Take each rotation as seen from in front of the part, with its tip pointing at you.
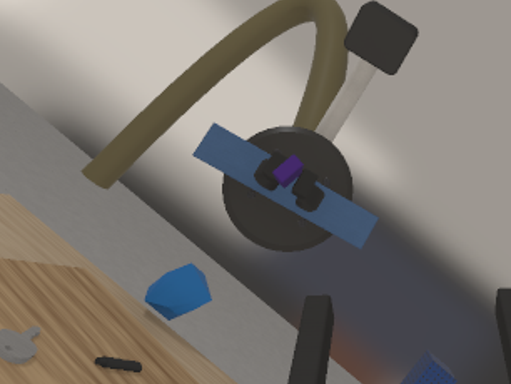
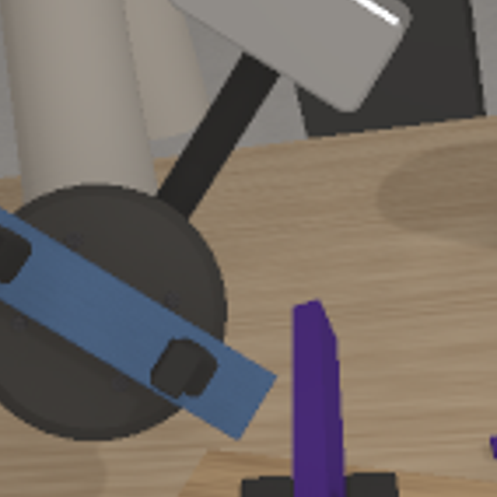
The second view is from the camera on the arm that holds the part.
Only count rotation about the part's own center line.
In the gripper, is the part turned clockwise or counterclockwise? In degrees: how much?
18° clockwise
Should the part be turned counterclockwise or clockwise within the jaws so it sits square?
Counterclockwise
